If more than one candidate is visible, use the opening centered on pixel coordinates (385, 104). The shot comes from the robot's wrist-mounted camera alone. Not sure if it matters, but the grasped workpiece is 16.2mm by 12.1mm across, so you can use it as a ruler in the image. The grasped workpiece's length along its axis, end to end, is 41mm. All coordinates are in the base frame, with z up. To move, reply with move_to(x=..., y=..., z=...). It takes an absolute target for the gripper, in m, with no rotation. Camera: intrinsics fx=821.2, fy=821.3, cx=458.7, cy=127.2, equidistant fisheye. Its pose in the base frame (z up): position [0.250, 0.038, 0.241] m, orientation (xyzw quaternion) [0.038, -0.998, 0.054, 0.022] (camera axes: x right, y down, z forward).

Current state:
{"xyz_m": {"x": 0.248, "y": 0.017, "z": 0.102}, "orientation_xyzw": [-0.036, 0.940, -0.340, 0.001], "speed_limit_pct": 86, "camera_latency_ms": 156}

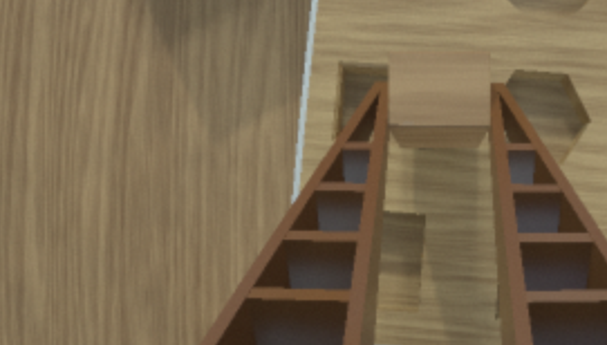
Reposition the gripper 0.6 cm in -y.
move_to(x=0.248, y=0.011, z=0.102)
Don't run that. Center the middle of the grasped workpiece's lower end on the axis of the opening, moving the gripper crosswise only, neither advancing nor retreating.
move_to(x=0.260, y=0.014, z=0.102)
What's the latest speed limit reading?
86%
